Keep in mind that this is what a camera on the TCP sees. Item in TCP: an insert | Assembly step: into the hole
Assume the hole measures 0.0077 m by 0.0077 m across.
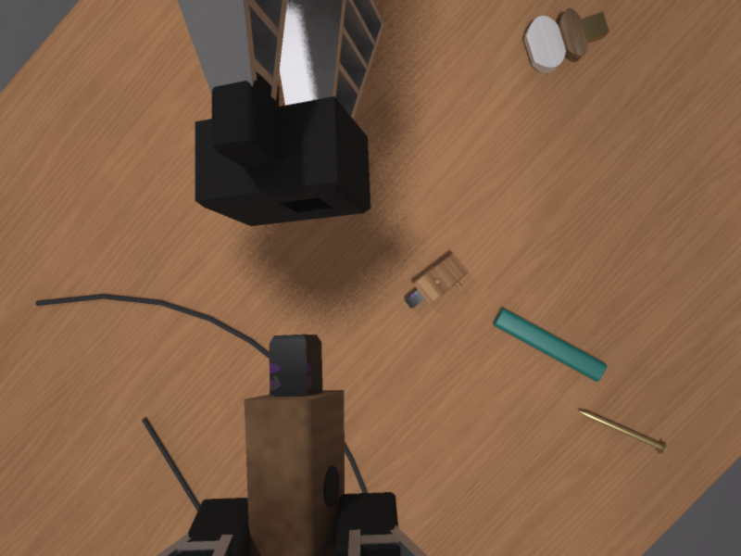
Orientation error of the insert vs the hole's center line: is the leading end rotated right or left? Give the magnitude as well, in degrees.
0 deg
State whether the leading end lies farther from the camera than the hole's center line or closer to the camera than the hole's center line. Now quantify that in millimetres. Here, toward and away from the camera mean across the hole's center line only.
Farther, 5.5 mm
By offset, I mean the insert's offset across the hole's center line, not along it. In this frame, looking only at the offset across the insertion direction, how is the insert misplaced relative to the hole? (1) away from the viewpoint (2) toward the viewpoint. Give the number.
1
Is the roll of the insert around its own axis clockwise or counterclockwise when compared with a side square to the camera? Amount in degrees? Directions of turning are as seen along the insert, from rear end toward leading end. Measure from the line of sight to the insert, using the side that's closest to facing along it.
Counterclockwise, 25 deg
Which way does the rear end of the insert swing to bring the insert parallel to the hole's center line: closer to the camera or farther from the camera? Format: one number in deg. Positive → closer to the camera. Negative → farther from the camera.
0
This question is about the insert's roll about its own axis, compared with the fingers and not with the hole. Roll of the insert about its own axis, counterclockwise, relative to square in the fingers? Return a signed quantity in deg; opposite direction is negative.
+17
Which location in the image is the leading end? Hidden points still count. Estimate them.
[295, 335]
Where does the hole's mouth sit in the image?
[306, 205]
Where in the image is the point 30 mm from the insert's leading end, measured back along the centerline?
[299, 501]
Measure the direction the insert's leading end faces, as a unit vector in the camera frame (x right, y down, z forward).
[-0.04, -0.99, 0.12]
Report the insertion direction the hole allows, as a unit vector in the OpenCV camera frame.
[-0.04, -0.99, 0.13]
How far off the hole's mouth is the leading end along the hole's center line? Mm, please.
23.4 mm
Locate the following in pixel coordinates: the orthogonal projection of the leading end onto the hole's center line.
[310, 333]
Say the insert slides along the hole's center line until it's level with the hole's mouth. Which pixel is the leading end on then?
[292, 213]
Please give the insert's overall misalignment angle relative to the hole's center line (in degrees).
0 deg
